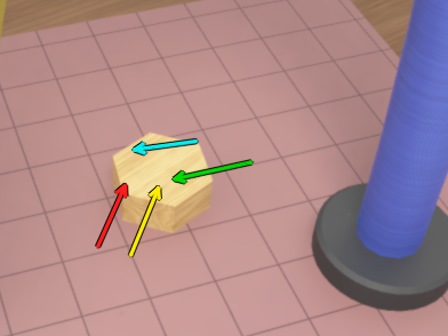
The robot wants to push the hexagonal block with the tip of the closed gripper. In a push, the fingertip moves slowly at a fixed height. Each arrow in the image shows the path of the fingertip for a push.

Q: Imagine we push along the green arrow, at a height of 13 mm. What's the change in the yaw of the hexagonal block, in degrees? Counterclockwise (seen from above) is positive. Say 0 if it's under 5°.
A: 0

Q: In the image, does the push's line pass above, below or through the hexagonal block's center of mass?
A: Through it

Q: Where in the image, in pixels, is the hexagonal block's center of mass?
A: [161, 181]

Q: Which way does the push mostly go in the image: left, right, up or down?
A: left

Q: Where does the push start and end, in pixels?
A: From [250, 162] to [174, 179]
